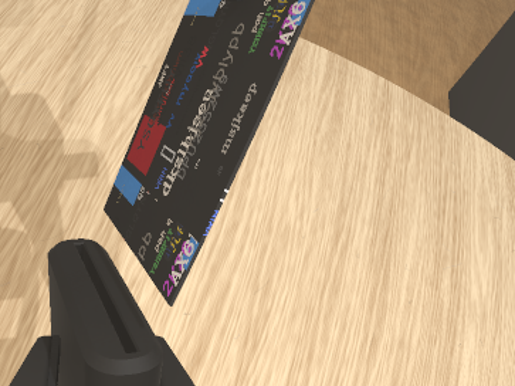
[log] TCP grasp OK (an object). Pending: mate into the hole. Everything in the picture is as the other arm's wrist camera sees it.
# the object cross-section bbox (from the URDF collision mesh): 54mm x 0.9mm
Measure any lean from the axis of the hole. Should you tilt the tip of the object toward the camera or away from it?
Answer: away
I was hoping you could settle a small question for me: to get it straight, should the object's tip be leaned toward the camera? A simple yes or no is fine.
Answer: No
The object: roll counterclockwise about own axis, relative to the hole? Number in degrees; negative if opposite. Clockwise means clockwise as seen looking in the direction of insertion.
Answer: +1
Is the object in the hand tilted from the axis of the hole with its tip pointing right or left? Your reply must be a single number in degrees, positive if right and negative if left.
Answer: -20
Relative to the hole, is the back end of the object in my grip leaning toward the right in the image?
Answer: Yes
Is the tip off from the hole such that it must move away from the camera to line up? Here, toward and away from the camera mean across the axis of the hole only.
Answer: No
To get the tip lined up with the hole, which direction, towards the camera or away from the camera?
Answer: Towards
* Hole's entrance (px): (101, 287)
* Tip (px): (131, 249)
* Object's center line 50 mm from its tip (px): (212, 63)
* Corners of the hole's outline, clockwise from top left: (74, 243), (83, 242), (137, 350), (126, 352)
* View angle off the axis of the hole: 60°
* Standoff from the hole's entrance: 10.5 mm
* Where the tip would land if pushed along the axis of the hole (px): (129, 285)
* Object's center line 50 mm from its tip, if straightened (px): (139, 45)
